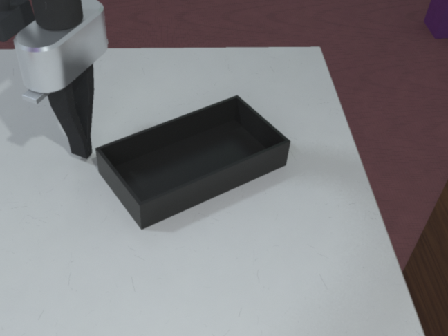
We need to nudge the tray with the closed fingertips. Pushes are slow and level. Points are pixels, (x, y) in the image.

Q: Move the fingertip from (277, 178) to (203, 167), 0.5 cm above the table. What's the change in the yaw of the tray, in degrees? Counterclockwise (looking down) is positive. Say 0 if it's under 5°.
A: 20
